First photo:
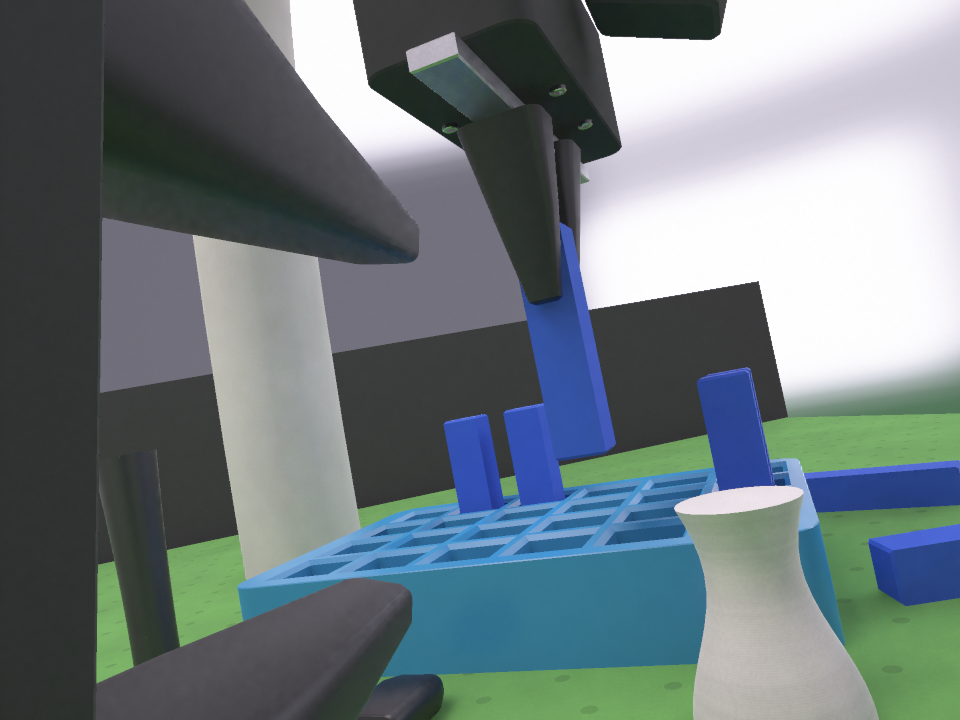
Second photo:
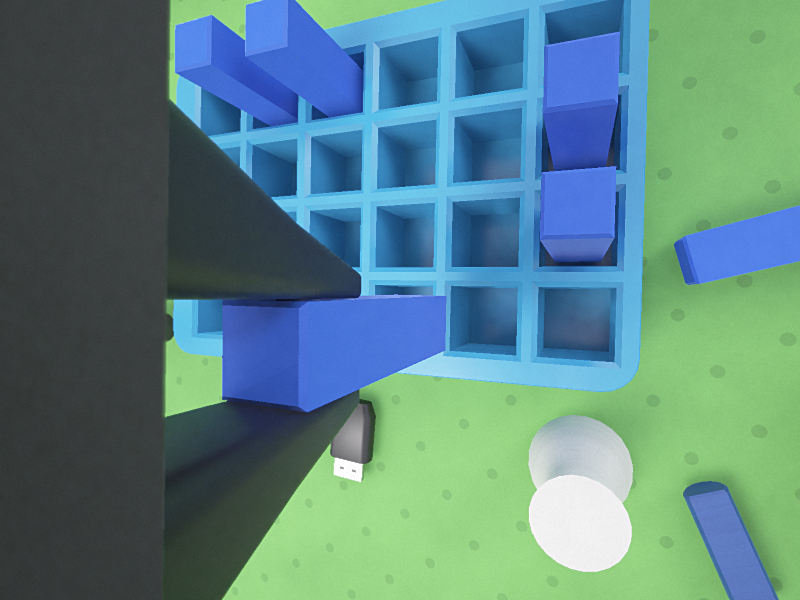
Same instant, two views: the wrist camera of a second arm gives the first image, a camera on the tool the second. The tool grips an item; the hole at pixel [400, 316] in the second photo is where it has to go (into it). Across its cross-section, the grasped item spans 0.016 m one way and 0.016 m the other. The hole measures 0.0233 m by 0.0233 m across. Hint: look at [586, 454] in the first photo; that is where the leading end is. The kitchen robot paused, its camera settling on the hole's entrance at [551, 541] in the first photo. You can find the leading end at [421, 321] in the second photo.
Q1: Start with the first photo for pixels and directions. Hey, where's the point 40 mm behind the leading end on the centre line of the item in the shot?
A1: [561, 328]

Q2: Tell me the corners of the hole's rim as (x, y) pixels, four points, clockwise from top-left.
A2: [505, 554], [528, 536], [594, 528], [577, 546]

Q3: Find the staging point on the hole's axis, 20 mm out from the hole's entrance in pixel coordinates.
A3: [539, 479]

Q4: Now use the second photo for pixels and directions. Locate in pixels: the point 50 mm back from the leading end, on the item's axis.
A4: [335, 338]

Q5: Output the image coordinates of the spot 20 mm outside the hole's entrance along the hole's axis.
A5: [377, 319]

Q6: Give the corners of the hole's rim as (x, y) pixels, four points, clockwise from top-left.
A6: [373, 284], [431, 285], [430, 350], [371, 346]

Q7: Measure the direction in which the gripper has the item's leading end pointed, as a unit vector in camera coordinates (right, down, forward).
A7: [0.38, -0.02, 0.92]

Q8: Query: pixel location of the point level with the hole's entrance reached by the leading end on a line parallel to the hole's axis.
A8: [445, 318]

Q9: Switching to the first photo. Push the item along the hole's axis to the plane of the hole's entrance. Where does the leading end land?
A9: [602, 535]

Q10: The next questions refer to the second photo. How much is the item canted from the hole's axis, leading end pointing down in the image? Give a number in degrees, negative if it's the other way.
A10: -1

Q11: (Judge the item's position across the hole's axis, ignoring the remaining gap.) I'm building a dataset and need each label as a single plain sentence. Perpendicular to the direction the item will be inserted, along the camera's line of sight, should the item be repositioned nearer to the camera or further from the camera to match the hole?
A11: It should be repositioned further from the camera.

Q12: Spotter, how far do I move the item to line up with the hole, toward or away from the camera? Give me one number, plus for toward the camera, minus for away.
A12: -16.8 mm

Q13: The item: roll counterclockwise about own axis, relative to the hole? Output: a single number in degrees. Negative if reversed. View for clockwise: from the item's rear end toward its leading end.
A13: 0
